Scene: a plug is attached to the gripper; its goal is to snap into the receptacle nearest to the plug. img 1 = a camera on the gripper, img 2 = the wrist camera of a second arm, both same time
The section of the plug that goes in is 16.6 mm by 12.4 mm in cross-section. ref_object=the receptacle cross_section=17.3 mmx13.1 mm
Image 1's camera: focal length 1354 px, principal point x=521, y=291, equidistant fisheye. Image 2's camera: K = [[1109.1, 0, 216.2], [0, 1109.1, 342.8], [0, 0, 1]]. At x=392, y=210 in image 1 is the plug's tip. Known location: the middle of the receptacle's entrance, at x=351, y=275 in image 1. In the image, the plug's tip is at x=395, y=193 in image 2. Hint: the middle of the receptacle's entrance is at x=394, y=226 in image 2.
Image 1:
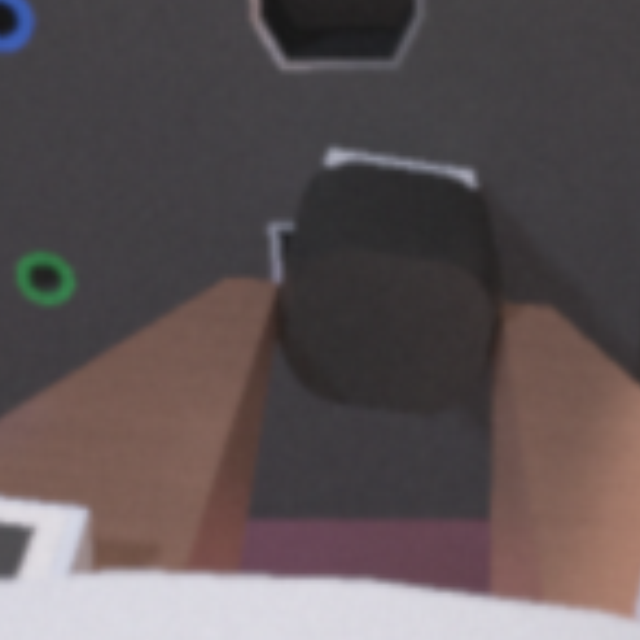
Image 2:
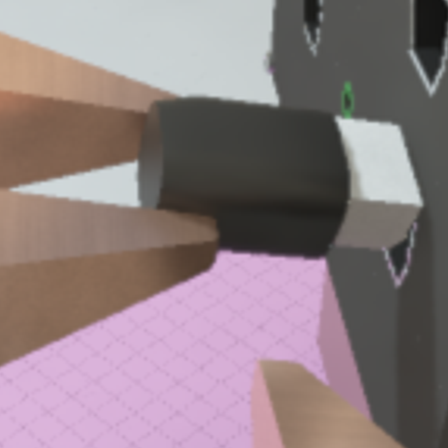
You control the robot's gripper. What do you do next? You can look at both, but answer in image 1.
Tilt the plug's back end 12° away from the camera, pivoting on its leading end. Turn it 11° counterclockwise, as seen from its back end. Shift the plug 4 mm left and 11 mm away from the camera. Then slide it straight in.
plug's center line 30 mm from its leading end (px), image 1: x=389, y=303
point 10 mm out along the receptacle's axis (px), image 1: x=345, y=320
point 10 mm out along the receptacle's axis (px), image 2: x=333, y=229
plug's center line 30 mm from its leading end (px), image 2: x=203, y=173
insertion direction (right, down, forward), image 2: [0.99, -0.05, 0.10]
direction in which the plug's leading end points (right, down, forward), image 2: [0.96, 0.06, 0.26]
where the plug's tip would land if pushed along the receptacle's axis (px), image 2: x=412, y=193
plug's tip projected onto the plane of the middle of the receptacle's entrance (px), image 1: x=393, y=200

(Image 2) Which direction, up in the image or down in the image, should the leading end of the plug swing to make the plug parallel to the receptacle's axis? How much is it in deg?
up, 8°

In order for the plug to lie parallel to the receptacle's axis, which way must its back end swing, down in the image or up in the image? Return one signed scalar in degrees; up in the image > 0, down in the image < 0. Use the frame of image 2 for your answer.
-8

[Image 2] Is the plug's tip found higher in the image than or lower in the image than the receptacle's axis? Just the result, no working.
higher

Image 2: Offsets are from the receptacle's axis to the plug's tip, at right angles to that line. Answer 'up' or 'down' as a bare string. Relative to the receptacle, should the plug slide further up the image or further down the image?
down
